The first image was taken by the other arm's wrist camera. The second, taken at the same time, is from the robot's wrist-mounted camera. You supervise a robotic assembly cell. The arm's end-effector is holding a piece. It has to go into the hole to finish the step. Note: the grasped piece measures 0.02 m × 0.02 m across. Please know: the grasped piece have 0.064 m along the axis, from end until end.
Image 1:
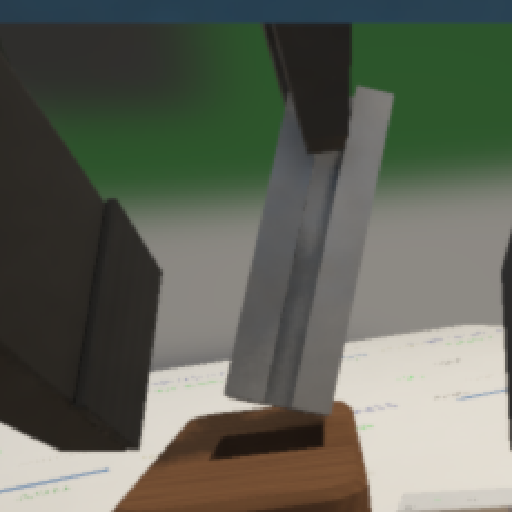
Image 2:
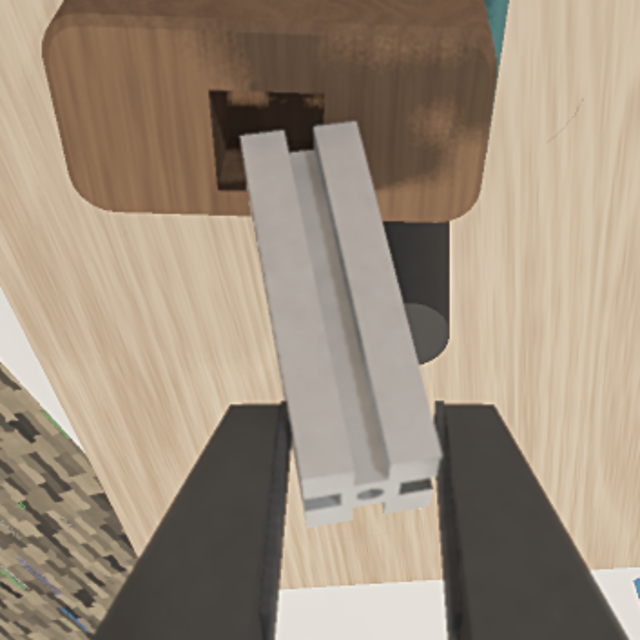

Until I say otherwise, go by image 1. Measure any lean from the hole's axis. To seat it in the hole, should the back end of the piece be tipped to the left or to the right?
left
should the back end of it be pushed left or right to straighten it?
left
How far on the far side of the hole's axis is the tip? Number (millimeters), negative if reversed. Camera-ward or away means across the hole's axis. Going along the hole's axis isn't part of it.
6.0
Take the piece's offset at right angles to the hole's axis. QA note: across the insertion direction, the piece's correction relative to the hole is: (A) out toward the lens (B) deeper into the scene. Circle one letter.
A
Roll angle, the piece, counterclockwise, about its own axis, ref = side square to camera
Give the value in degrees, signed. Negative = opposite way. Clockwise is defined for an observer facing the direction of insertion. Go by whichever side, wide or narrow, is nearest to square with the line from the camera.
-1
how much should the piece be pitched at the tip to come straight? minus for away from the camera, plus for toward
-11°
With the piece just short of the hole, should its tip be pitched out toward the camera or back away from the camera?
Back away from the camera
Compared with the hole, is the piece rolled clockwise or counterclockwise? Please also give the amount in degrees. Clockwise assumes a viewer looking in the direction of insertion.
counterclockwise, 2°
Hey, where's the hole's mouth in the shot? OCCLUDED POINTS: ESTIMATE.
[270, 441]
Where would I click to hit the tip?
[277, 406]
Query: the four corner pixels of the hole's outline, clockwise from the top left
[222, 436], [323, 424], [324, 447], [208, 460]
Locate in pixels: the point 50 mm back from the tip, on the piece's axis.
[327, 166]
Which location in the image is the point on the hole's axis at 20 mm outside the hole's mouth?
[258, 336]
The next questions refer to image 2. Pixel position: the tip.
[300, 168]
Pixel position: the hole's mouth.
[268, 144]
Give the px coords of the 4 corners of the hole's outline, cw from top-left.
[208, 89], [324, 93], [323, 194], [217, 190]
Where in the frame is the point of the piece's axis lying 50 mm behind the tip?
[352, 412]
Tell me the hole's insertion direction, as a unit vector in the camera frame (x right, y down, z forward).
[0.00, -0.71, 0.70]
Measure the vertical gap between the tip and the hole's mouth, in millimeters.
5.4 mm
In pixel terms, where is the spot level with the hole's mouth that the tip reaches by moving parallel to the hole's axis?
[302, 153]
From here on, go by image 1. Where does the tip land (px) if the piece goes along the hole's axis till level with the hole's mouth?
[280, 433]
